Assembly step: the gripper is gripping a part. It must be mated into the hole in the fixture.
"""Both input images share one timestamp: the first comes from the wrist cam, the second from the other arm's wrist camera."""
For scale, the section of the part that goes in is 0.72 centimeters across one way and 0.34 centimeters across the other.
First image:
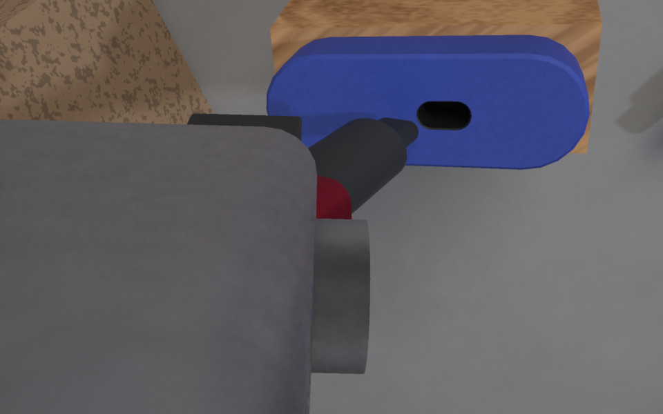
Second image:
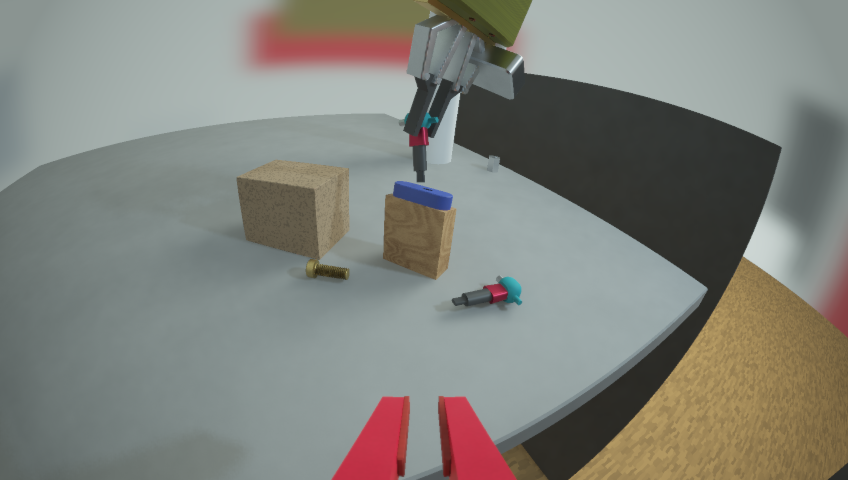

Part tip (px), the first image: [398, 128]
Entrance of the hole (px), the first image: [443, 115]
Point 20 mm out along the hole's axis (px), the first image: [428, 170]
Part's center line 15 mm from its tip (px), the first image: [352, 163]
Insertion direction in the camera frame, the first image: [0.24, -0.48, 0.84]
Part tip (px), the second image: [420, 182]
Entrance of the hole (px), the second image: [427, 189]
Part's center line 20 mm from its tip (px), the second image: [419, 157]
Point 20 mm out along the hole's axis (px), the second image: [432, 165]
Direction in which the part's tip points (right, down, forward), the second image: [0.05, 0.98, 0.18]
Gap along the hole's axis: 4.2 mm
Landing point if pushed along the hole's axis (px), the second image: [420, 187]
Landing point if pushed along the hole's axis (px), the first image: [402, 118]
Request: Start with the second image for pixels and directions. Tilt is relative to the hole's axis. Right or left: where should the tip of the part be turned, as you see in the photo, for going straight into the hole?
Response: left
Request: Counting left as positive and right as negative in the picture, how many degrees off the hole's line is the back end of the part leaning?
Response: 12.9°
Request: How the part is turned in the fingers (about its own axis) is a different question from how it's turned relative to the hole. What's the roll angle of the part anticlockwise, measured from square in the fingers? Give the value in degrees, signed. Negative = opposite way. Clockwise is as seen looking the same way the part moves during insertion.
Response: 5.6
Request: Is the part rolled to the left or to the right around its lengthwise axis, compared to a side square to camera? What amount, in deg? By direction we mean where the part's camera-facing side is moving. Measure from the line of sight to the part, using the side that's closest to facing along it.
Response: Unclear from this view: probably between 59.0° left and 6.0° left. A closer look or another angle would help.
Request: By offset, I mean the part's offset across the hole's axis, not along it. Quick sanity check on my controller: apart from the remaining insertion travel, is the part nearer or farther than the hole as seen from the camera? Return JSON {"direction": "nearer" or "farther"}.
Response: {"direction": "farther"}
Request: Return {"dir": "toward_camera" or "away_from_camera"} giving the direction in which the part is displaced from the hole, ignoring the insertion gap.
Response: {"dir": "away_from_camera"}
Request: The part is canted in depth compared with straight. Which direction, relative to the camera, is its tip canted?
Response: Toward the camera
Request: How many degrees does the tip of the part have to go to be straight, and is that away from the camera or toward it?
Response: 9.8°, away from the camera
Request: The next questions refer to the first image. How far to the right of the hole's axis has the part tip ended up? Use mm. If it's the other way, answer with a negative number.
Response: -6.1
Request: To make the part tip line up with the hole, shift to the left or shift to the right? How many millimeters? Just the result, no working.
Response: 6.1 mm right
